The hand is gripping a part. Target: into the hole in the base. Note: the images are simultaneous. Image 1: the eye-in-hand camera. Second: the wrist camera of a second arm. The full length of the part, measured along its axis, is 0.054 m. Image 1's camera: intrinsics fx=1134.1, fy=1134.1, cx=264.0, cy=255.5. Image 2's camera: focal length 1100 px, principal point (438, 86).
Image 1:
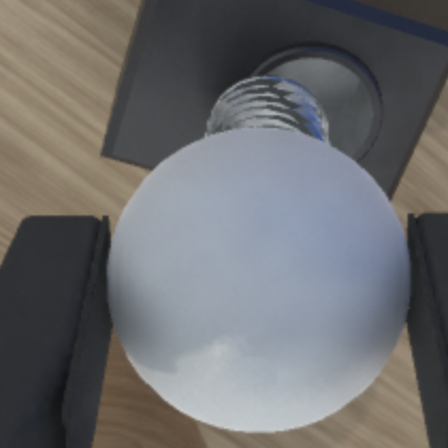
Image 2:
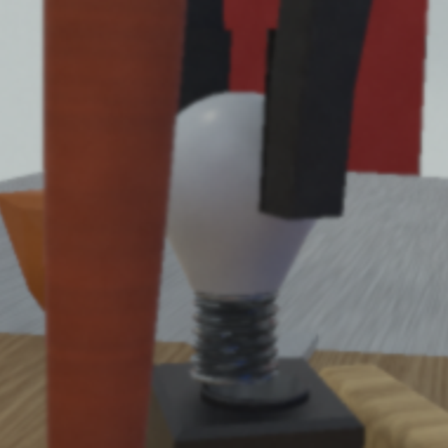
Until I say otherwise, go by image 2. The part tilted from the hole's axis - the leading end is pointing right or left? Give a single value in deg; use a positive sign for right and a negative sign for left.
1
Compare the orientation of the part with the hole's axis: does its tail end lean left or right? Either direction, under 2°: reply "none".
none
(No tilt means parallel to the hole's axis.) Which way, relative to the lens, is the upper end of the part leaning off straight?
Away from the lens
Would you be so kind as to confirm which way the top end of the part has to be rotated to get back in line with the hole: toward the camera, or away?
Toward
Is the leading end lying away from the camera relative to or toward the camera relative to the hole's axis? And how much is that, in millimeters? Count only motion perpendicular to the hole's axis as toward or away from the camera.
4.3 mm away
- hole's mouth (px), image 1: (310, 116)
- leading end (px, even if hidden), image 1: (267, 127)
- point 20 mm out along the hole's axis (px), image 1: (316, 188)
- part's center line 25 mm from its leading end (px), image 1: (262, 221)
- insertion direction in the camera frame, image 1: [-0.01, -0.55, 0.83]
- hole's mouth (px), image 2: (256, 384)
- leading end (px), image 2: (234, 375)
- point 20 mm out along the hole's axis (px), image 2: (261, 279)
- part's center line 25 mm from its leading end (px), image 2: (237, 245)
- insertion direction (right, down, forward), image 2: [-0.05, 1.00, 0.02]
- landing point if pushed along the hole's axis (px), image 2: (234, 377)
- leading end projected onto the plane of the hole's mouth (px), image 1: (267, 125)
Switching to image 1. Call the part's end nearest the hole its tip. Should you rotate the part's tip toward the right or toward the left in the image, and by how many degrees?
Toward the left, 2°
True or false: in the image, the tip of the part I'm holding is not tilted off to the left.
True
